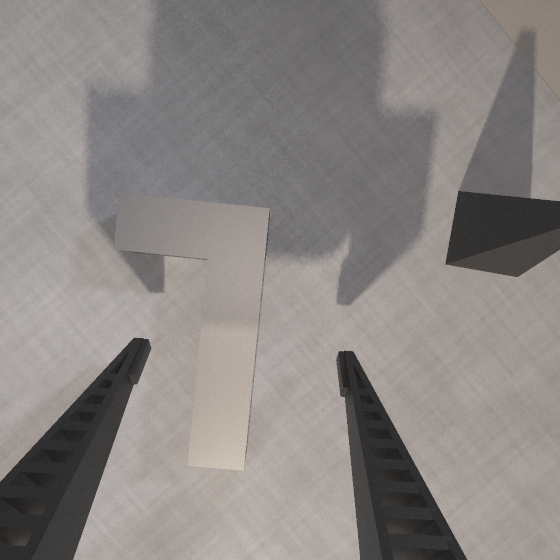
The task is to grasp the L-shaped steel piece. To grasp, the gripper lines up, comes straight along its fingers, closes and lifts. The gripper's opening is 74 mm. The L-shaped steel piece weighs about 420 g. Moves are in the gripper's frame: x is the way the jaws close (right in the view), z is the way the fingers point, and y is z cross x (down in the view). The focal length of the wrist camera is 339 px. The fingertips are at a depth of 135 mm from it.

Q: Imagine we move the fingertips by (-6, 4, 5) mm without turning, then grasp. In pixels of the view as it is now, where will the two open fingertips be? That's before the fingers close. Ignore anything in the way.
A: (140, 338) and (319, 349)

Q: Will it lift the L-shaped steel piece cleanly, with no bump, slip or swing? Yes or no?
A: Yes
